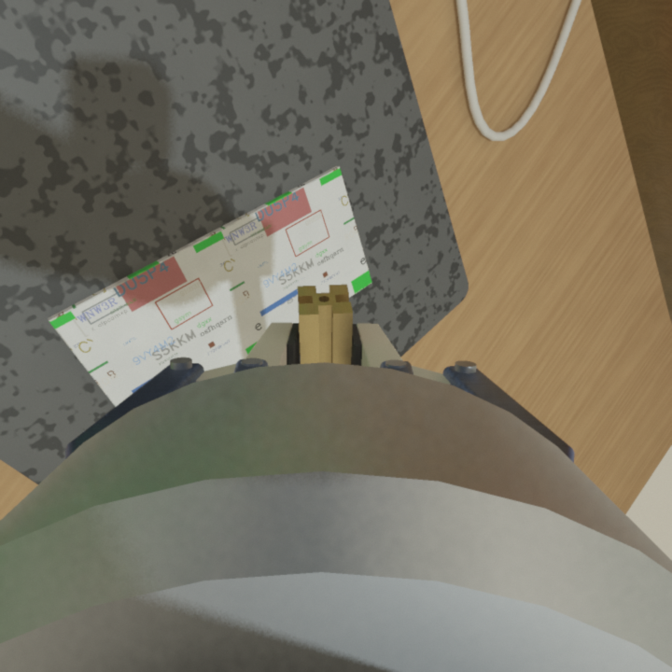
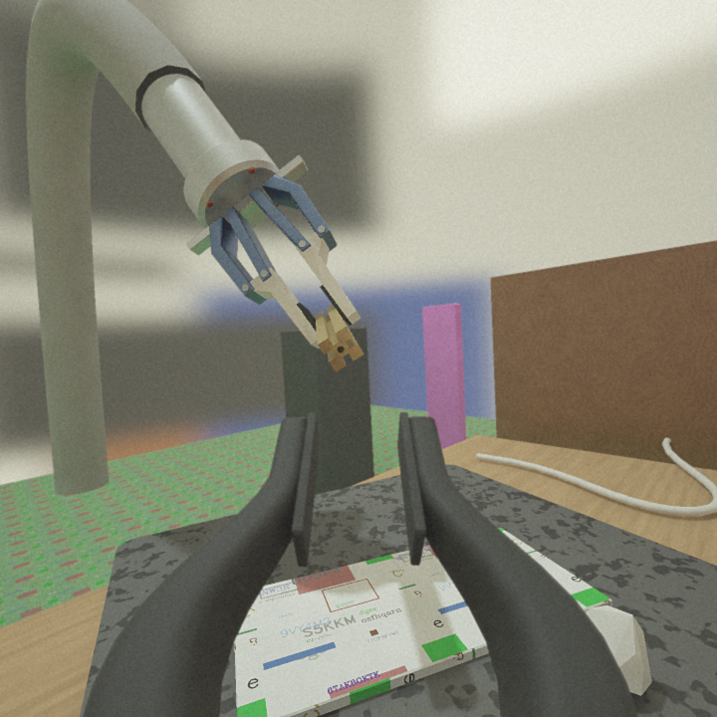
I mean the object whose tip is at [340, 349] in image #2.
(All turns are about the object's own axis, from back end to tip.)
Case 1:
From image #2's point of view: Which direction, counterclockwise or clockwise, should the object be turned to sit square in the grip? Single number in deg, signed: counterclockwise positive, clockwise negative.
4.4
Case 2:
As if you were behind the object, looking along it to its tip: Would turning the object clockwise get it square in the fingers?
yes
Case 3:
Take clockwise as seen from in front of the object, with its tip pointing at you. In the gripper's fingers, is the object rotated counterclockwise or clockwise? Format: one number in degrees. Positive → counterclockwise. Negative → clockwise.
-4.4
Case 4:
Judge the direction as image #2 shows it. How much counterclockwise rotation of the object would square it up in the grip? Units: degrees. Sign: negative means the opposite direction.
4.4
